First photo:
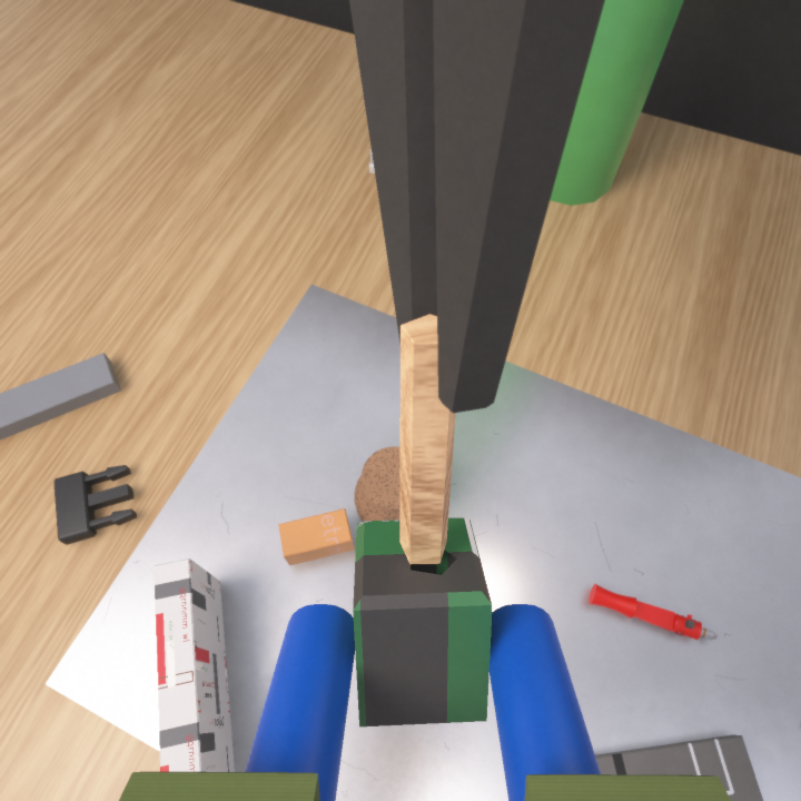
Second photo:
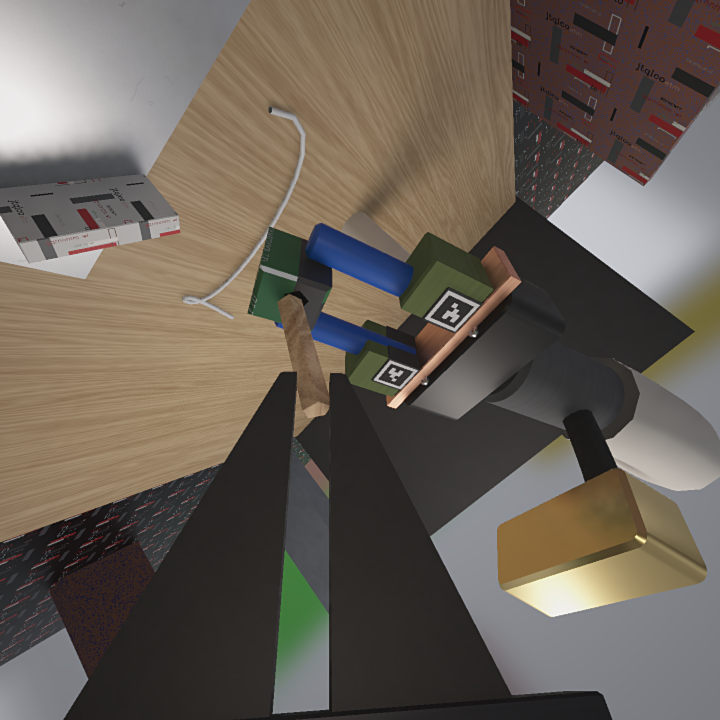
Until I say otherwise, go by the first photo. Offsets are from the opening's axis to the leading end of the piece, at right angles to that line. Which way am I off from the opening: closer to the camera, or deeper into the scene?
Deeper into the scene.

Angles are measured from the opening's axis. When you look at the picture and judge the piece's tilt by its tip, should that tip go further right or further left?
The tip should go further right.

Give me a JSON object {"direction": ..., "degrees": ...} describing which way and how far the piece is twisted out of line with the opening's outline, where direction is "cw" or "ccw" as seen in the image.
{"direction": "ccw", "degrees": 17}

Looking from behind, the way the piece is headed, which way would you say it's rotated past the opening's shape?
Counterclockwise.

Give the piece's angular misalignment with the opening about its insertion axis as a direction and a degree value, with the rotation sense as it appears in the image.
anticlockwise 17 deg

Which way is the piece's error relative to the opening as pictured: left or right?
Left

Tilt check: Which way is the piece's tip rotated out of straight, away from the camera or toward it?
The tip is rotated 14° away from the camera.

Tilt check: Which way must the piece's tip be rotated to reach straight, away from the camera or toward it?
The tip must be rotated 14° toward the camera.
